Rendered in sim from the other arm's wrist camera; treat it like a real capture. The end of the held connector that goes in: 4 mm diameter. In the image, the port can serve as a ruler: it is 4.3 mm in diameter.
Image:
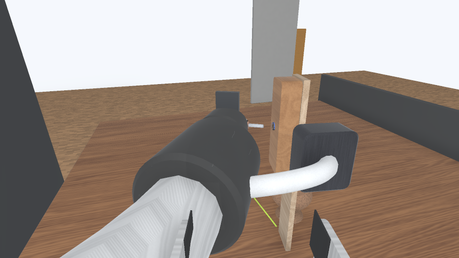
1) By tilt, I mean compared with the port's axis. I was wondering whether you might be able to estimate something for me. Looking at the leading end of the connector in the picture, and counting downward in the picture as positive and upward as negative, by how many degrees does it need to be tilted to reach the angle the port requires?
-7°
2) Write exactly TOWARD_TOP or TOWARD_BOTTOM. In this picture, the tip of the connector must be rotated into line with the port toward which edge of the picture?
TOWARD_TOP
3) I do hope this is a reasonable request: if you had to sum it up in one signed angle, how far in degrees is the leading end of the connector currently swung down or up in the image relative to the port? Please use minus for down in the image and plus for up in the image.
-7°
